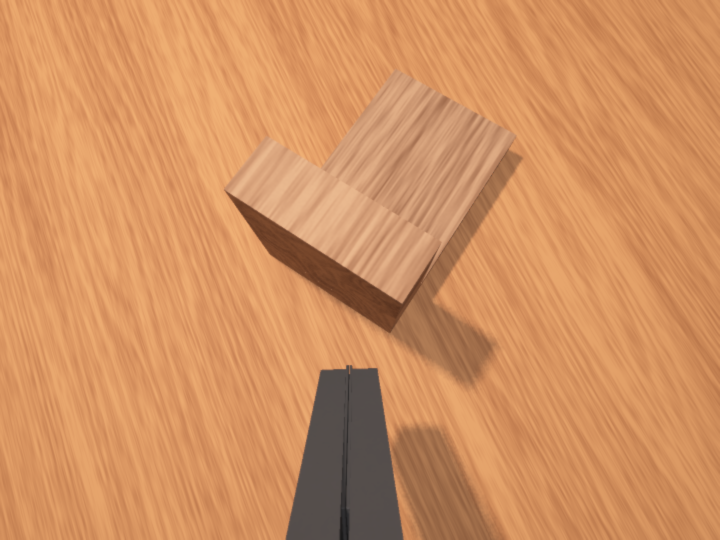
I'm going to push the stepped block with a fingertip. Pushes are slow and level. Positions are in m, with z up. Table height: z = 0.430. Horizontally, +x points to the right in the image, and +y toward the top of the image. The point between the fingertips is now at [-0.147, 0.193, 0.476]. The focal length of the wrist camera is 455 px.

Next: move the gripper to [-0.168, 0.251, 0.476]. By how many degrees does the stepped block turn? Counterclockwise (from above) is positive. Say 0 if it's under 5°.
-19
